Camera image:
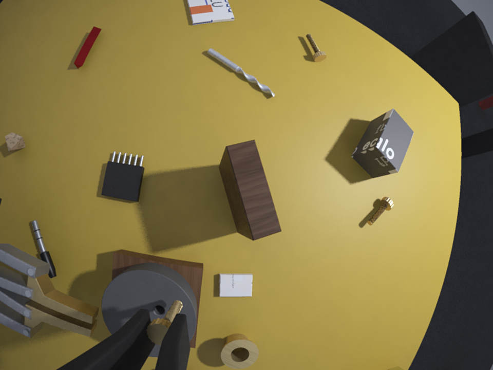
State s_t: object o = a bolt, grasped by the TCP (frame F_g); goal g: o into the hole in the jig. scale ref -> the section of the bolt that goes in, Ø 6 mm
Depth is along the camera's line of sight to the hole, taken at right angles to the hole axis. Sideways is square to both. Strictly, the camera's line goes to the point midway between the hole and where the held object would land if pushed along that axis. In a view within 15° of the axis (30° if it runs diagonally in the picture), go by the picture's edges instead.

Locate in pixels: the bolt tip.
[177, 304]
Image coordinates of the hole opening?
[159, 310]
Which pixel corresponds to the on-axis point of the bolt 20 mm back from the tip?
[168, 321]
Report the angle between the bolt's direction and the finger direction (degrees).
0
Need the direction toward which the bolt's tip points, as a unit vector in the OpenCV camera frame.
[0.00, 0.00, 1.00]
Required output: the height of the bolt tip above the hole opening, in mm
8.7
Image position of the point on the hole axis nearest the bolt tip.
[156, 315]
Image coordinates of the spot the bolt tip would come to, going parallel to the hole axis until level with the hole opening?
[179, 299]
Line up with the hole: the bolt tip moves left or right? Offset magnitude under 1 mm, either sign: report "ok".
left
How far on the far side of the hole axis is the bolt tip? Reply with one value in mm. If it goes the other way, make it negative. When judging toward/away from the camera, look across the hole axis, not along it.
-12.8
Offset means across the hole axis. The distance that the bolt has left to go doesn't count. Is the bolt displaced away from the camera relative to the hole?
No
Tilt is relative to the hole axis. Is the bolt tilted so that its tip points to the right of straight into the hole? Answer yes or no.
yes
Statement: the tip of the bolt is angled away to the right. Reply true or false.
true
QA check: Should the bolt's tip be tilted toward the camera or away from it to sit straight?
The tip should be tilted 10° away from the camera.
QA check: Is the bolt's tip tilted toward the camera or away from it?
The tip is tilted 10° toward the camera.
